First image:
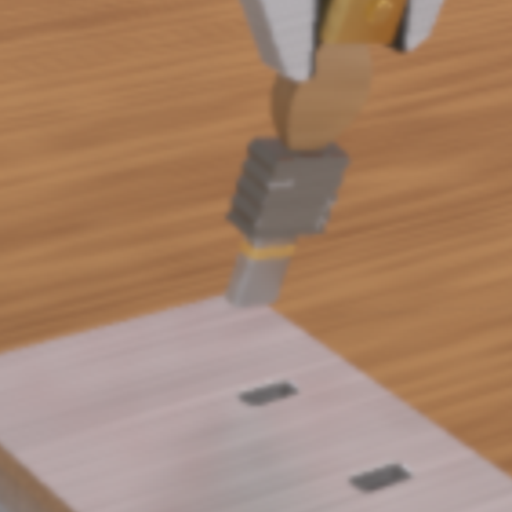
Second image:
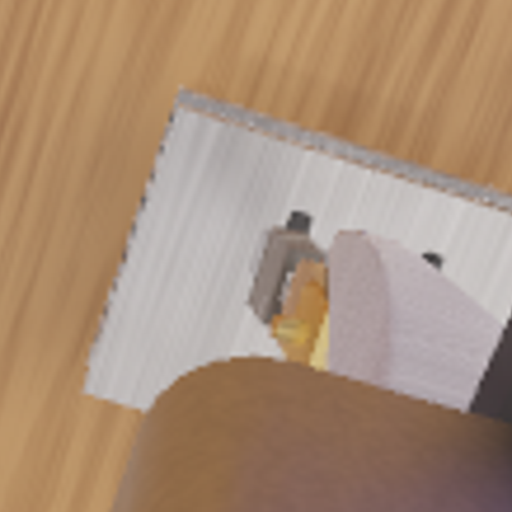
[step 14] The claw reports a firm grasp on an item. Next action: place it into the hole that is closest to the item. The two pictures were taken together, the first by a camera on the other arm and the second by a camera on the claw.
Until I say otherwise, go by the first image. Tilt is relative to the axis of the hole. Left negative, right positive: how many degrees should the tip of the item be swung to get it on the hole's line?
10.7°
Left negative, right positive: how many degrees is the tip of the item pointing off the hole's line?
-10.7°
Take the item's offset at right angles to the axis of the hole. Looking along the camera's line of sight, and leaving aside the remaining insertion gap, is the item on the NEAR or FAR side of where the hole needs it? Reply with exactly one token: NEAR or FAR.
FAR
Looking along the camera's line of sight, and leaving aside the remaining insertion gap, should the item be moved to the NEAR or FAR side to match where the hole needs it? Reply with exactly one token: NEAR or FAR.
NEAR
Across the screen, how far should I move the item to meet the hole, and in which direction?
4 mm to the right
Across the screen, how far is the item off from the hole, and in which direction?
4 mm to the left
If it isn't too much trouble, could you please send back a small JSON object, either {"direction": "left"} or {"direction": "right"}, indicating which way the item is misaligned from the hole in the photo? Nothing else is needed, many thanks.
{"direction": "left"}
